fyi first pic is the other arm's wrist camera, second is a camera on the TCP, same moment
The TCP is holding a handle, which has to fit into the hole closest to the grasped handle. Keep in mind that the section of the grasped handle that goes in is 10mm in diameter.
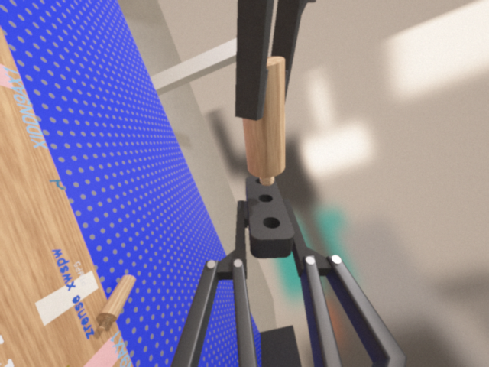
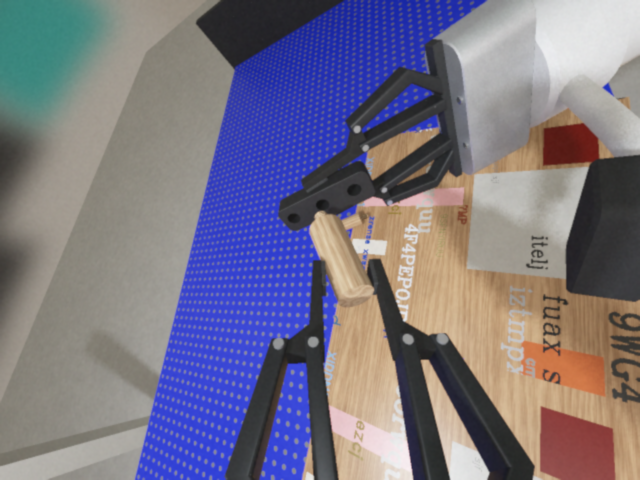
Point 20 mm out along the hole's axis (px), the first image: (266, 174)
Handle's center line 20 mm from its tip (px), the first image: (265, 158)

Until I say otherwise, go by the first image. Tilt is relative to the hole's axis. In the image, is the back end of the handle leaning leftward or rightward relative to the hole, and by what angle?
Leftward, 5°

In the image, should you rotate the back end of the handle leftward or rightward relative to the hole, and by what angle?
Rightward, 5°
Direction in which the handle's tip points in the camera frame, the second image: [-0.27, -0.70, 0.66]
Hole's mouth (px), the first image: (265, 198)
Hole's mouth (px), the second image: (322, 204)

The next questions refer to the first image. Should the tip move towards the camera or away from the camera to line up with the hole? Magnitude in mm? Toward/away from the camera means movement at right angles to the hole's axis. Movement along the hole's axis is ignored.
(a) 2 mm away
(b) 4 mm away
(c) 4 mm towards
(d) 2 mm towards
d

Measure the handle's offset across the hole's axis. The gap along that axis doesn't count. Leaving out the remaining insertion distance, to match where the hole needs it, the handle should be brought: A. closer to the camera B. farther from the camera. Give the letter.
A
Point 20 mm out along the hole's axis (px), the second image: (323, 221)
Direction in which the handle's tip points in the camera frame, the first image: [0.13, 0.73, 0.68]
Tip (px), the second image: (320, 216)

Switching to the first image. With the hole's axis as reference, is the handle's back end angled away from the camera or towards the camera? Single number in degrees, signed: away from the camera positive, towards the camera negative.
-13

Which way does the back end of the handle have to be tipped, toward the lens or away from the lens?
Away from the lens
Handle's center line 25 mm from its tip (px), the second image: (330, 238)
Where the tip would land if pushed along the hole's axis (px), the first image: (266, 196)
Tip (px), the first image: (267, 181)
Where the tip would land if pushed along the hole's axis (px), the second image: (320, 205)
